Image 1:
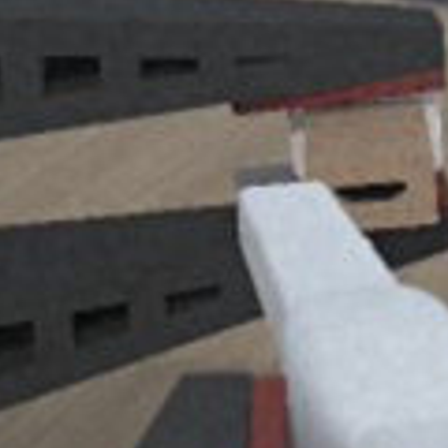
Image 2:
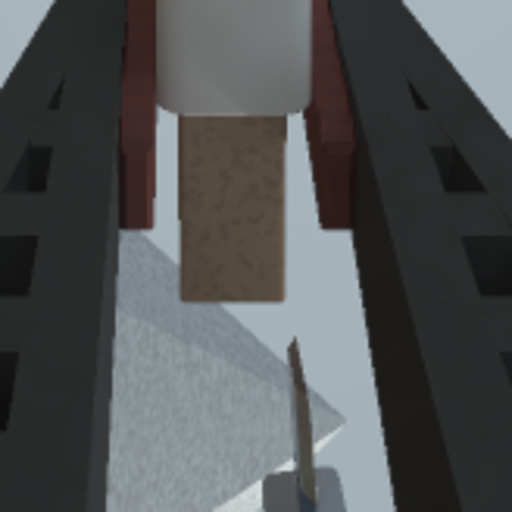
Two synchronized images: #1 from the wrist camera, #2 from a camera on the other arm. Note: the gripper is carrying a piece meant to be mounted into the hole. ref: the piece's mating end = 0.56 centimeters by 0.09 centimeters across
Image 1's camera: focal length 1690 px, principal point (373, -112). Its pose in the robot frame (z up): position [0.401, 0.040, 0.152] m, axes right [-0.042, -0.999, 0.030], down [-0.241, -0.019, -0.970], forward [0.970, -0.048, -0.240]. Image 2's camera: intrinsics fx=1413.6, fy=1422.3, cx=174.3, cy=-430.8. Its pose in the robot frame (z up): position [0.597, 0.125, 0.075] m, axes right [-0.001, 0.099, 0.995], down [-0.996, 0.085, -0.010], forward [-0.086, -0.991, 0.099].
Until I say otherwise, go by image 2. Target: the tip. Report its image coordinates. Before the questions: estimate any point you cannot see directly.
(296, 365)
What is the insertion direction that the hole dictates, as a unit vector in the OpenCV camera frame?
[0.00, -1.00, -0.09]
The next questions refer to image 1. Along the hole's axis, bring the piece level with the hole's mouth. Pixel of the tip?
(259, 162)
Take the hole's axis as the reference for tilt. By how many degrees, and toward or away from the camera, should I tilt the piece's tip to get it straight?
5 degrees, toward the camera.
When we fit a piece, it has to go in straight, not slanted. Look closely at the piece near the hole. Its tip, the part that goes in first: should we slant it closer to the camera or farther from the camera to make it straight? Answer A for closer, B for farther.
A
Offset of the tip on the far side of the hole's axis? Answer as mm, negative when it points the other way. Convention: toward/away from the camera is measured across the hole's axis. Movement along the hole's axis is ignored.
-3
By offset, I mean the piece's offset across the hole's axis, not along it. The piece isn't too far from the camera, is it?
No, it isn't.
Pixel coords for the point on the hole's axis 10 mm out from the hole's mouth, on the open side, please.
(376, 242)
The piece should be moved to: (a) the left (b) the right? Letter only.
b
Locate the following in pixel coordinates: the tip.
(259, 169)
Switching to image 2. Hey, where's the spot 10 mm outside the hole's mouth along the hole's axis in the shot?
(228, 389)
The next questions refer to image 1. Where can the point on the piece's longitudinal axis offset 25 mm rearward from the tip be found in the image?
(313, 271)
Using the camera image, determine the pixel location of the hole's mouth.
(371, 193)
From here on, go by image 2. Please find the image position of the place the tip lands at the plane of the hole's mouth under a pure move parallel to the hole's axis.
(296, 340)
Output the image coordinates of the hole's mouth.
(229, 252)
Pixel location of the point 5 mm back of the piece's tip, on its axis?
(300, 429)
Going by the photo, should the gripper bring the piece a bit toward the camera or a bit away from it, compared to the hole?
A bit away from the camera, 9 mm.
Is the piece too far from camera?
No
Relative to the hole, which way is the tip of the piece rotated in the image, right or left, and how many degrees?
Left, 4 degrees
